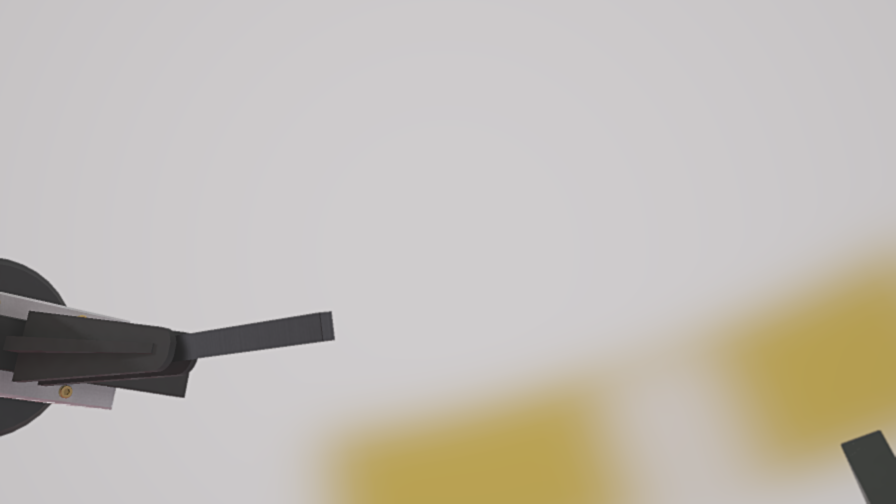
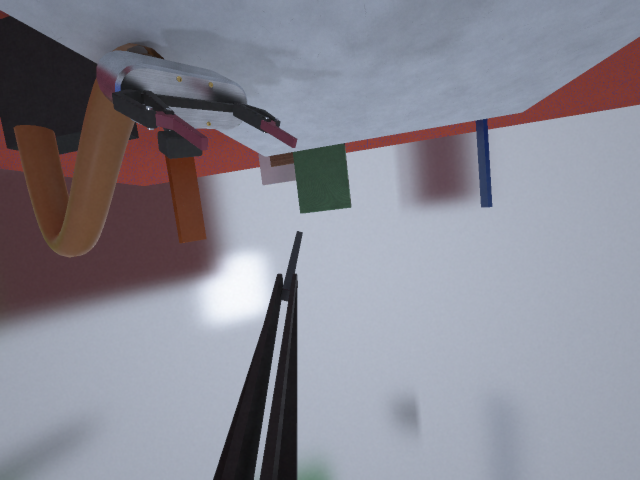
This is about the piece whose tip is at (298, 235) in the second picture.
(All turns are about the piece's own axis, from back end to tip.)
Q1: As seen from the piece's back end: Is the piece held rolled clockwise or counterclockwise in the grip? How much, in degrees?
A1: clockwise, 16°
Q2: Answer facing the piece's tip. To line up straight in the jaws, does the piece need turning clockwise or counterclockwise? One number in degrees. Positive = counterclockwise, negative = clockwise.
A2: -16
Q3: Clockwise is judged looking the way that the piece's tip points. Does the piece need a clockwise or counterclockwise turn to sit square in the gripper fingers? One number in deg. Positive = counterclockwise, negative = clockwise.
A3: +16
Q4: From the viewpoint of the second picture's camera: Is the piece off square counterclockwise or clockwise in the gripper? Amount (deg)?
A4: clockwise, 16°
